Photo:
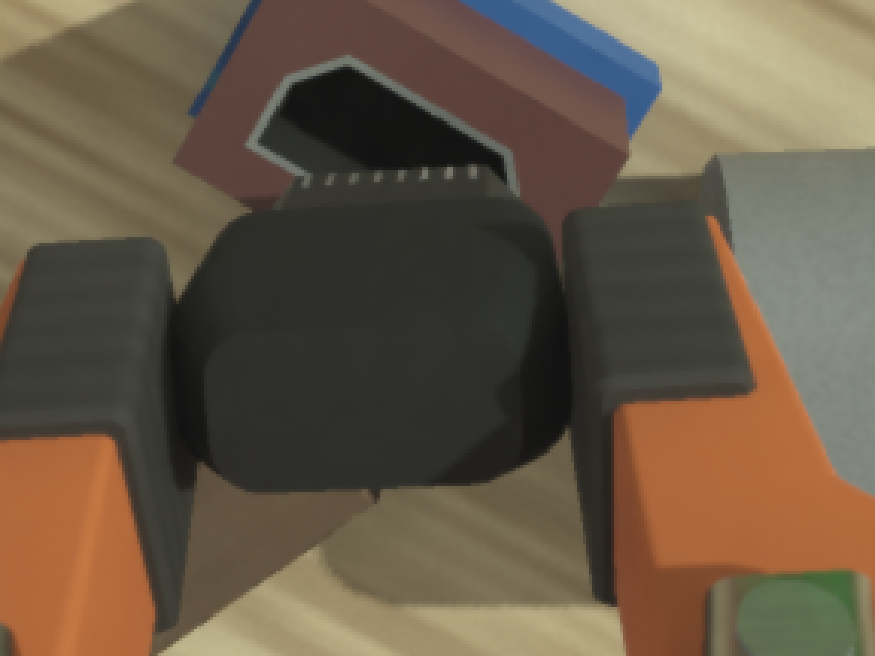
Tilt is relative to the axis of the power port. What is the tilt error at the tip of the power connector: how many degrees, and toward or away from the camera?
5° away from the camera
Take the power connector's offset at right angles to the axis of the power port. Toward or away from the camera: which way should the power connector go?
Toward the camera
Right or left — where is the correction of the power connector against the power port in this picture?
Left
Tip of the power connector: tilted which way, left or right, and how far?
2° to the left
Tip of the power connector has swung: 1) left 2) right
1
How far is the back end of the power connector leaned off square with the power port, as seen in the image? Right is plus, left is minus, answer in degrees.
2°
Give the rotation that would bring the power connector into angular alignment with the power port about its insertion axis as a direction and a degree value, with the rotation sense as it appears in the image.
clockwise 34 deg
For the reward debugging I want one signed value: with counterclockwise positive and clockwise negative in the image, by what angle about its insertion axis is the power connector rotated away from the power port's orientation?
34°
